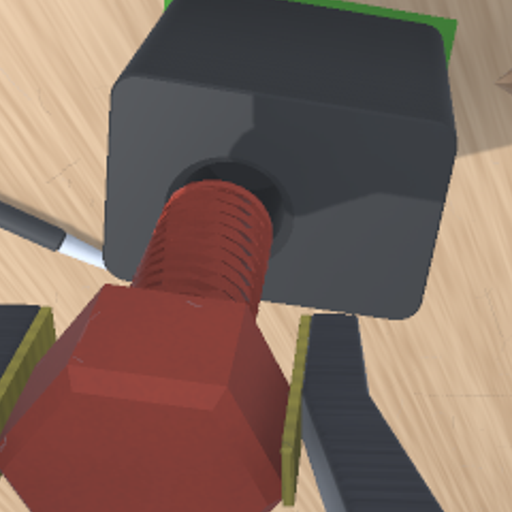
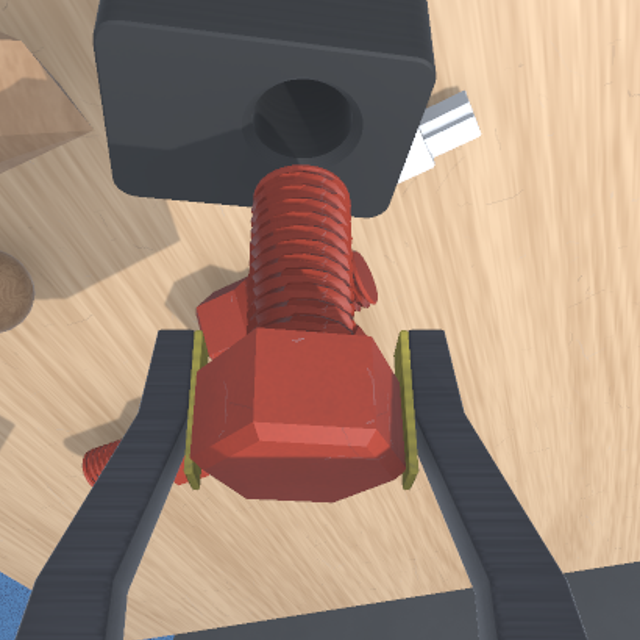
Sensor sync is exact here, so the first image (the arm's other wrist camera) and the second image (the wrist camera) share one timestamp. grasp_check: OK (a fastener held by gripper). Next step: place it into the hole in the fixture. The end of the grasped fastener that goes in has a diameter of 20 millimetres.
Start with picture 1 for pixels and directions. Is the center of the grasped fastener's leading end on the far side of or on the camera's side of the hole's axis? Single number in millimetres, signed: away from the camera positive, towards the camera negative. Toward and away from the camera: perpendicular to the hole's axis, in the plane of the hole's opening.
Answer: -5.2

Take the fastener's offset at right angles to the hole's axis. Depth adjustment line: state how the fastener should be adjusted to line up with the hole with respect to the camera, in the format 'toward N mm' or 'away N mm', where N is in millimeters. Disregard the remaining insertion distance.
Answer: away 5.2 mm

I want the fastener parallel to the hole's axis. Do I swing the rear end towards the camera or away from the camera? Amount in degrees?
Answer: 0.8° towards

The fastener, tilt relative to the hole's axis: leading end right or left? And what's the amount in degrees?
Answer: 0.3° left

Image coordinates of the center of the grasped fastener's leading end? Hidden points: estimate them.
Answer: [217, 226]

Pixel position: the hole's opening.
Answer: [229, 214]

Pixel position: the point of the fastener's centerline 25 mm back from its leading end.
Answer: [190, 314]

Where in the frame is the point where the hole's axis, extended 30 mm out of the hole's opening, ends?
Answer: [200, 308]

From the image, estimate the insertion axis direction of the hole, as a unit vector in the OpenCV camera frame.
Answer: [0.01, -0.44, 0.90]

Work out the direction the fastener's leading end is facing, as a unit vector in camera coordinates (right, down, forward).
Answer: [0.01, -0.45, 0.89]

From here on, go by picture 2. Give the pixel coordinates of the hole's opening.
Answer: [302, 128]

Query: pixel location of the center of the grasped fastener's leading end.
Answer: [301, 198]

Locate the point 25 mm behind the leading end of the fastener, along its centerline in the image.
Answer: [300, 302]

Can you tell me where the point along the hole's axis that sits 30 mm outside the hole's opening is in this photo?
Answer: [302, 248]

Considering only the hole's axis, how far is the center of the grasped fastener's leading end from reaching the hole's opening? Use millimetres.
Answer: 13.4 mm

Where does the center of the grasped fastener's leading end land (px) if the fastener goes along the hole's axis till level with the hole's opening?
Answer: [301, 148]

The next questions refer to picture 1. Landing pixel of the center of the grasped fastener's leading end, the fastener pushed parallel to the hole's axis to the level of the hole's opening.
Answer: [229, 189]

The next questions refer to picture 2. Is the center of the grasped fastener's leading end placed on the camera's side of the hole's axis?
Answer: No

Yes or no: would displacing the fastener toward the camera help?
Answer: Yes
